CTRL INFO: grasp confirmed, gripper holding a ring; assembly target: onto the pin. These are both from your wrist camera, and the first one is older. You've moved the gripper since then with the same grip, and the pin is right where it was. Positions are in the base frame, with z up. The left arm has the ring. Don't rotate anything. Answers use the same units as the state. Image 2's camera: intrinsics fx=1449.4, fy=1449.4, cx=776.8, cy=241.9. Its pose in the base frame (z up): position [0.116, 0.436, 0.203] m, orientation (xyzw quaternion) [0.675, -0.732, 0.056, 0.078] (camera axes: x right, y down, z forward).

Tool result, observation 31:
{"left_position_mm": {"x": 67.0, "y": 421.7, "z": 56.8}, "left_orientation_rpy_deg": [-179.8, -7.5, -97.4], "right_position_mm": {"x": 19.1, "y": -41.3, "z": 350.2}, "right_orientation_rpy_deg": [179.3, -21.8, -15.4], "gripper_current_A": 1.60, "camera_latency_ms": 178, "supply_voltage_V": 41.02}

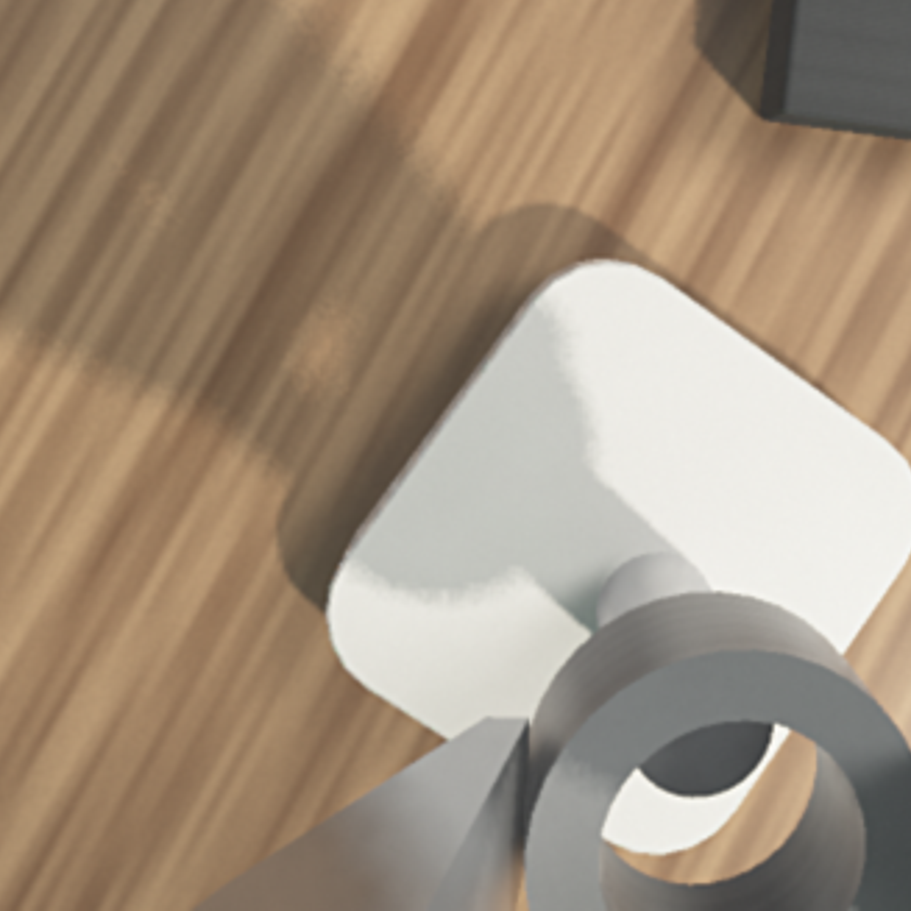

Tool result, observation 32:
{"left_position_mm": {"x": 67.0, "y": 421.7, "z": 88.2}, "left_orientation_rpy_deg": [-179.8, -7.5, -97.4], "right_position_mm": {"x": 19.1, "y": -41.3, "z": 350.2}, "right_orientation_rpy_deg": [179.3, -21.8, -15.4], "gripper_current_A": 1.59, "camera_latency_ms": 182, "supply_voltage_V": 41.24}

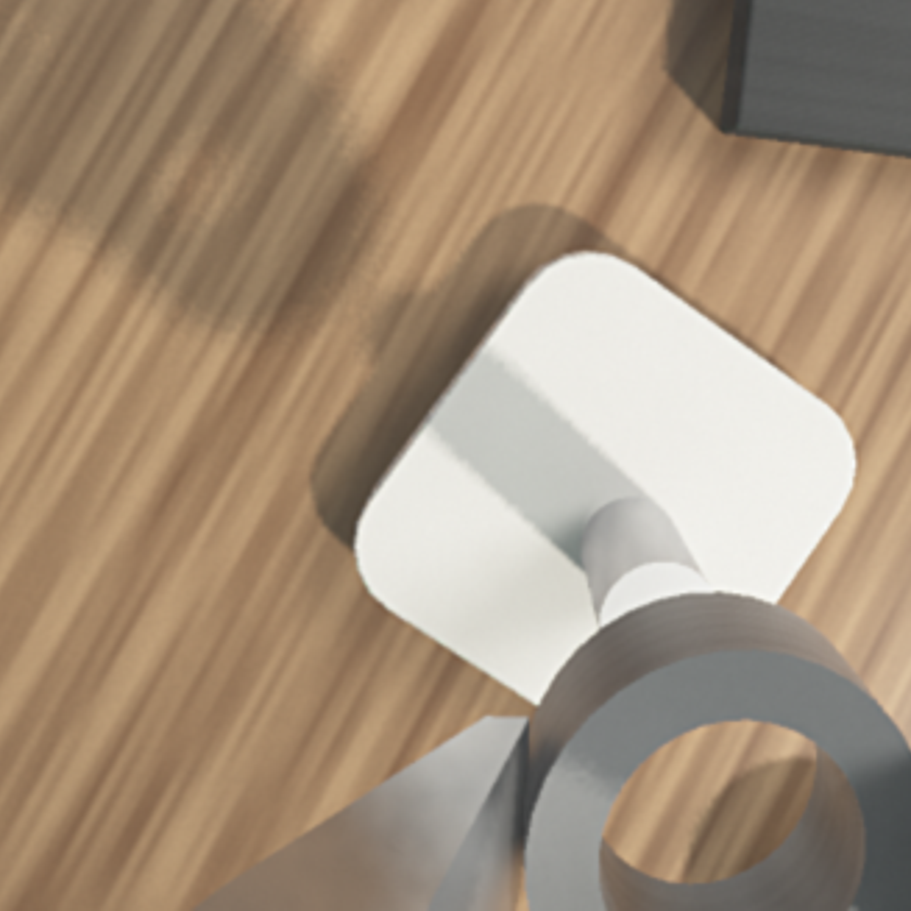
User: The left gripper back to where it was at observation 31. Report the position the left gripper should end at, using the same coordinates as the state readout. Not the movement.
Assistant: {"x": 67.0, "y": 421.7, "z": 56.8}
